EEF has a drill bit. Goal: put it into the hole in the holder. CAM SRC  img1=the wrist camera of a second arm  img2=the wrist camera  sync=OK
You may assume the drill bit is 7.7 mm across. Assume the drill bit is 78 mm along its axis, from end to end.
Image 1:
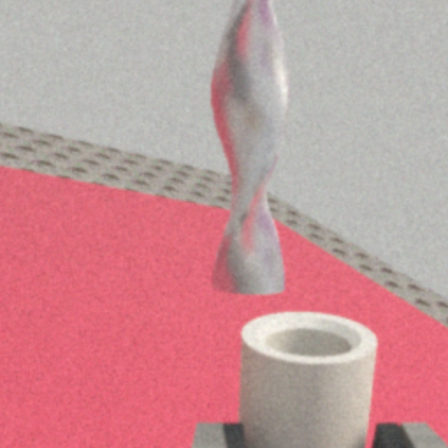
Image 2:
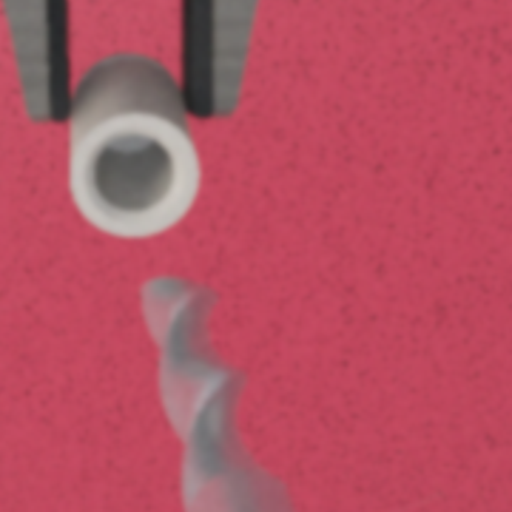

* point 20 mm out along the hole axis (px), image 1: x=325, y=116
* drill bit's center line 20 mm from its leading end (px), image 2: x=202, y=377
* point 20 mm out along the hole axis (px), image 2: x=143, y=255
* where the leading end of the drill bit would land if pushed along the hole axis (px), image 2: x=178, y=292
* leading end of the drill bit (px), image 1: x=247, y=288

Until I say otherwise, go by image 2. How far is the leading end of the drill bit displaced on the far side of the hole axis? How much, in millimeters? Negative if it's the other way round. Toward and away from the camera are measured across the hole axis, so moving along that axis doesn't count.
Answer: 12.9

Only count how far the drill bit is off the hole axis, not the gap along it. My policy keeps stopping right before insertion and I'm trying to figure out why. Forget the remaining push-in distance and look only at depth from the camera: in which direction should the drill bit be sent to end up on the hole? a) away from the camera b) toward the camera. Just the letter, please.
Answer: b

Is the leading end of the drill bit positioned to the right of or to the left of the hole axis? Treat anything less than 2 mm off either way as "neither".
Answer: right
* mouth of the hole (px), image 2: x=134, y=176
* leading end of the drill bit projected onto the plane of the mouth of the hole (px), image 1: x=247, y=290

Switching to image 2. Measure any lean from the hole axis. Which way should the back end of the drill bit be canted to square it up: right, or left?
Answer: It should be canted left.
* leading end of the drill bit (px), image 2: x=178, y=294

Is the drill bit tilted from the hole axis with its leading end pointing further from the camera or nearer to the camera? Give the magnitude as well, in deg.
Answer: further, 2°

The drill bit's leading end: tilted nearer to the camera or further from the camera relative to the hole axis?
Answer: further
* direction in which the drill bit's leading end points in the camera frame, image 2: [-0.02, -0.43, 0.90]
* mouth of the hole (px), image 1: x=308, y=335
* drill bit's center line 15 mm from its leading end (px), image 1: x=249, y=146
